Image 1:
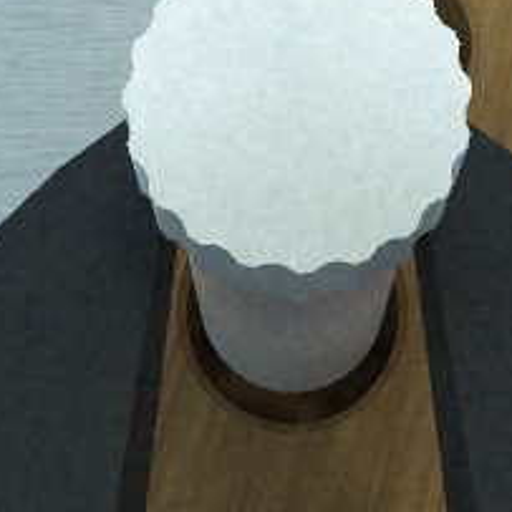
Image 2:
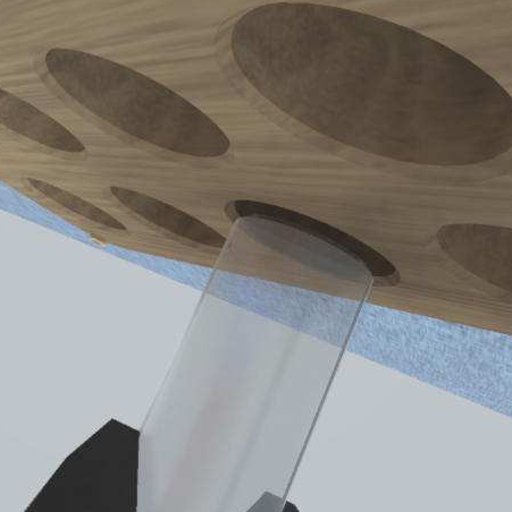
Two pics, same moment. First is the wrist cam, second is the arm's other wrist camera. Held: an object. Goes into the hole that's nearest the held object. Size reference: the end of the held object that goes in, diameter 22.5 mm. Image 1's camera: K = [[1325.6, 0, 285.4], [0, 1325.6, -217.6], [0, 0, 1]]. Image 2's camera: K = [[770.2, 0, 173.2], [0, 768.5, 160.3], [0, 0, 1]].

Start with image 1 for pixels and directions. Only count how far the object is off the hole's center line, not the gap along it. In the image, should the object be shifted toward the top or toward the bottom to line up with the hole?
Toward the bottom

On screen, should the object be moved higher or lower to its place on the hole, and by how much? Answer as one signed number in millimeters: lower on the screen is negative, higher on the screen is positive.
-1 mm

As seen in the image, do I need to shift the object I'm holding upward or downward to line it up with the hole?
downward
